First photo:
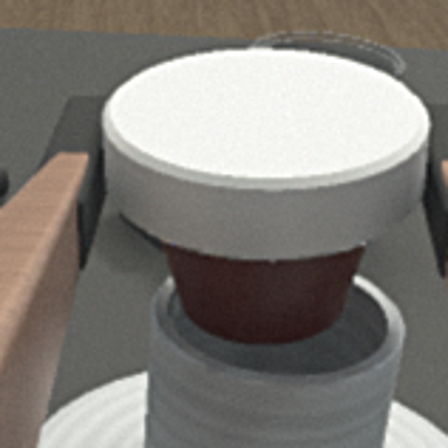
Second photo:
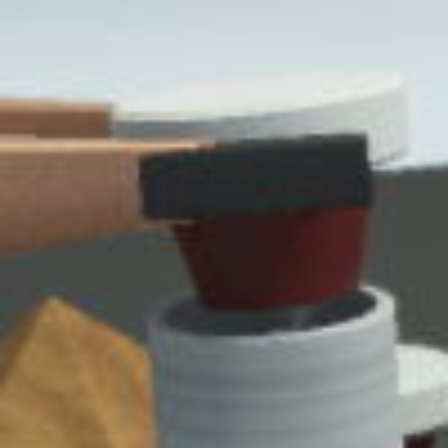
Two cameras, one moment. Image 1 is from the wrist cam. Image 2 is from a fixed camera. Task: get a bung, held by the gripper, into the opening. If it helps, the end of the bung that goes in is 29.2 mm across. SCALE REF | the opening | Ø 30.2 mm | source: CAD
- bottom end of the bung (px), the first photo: (262, 298)
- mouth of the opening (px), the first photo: (278, 313)
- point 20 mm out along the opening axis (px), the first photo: (294, 180)
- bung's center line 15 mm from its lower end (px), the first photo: (264, 202)
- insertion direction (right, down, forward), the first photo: [-0.10, 0.92, 0.39]
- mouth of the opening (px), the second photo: (270, 308)
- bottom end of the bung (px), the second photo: (280, 296)
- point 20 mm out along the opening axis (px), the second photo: (260, 167)
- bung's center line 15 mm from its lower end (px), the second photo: (268, 189)
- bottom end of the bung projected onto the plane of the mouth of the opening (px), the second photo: (281, 303)
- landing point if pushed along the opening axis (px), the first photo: (261, 305)
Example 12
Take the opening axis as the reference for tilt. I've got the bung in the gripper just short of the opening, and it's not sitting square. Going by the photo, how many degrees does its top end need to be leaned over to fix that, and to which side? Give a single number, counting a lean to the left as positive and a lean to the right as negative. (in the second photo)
-3°
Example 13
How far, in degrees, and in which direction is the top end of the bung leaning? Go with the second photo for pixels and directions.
3° to the left
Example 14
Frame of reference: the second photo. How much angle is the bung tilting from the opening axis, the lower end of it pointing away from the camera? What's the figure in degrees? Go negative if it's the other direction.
-4
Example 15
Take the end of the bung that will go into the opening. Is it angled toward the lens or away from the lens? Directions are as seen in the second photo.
Toward the lens
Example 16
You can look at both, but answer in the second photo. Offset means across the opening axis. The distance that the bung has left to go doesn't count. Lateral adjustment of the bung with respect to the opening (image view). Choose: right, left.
Left
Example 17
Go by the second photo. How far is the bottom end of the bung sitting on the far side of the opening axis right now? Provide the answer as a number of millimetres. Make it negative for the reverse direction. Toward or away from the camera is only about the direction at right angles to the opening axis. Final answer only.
2.4
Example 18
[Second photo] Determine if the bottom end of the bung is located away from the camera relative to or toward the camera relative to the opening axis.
away
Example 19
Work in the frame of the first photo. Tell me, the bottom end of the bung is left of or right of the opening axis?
left
